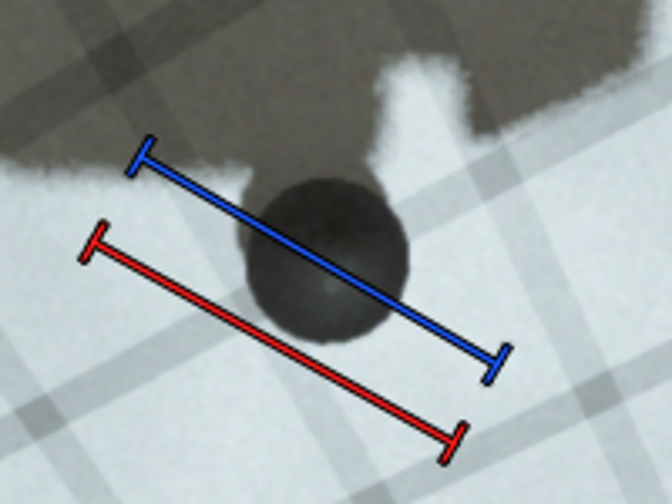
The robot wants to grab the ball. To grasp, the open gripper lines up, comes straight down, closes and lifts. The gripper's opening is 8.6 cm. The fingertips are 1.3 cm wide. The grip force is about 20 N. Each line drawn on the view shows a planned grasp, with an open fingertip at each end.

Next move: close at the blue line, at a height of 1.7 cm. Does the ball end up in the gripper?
Yes
